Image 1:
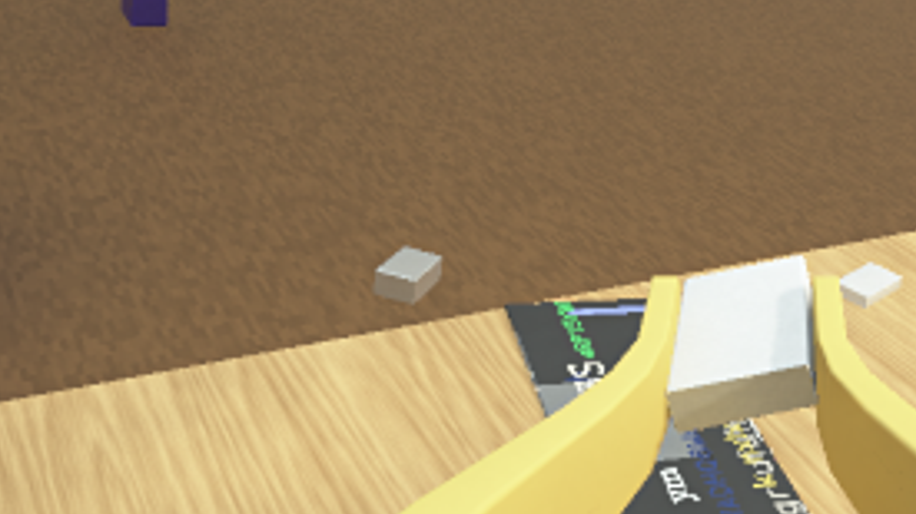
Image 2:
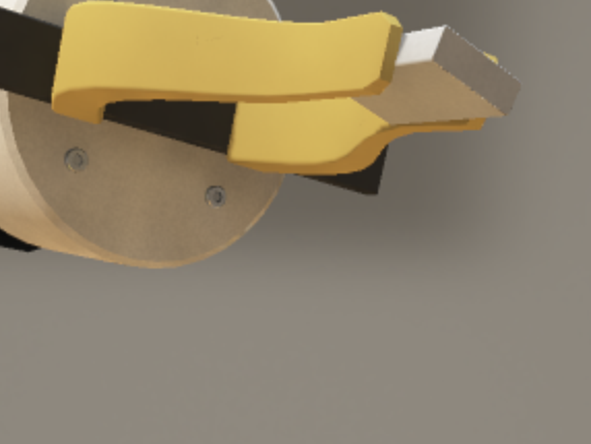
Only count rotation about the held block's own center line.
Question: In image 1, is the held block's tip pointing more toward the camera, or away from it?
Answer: Away
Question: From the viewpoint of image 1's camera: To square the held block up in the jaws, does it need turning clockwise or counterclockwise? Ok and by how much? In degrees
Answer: 13° clockwise
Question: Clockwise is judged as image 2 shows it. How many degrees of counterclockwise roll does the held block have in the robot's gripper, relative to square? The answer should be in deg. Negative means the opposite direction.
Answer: -13
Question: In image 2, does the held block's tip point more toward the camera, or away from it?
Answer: Toward
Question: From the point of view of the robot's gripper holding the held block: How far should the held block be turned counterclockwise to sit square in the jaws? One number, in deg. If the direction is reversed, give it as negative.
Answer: -13
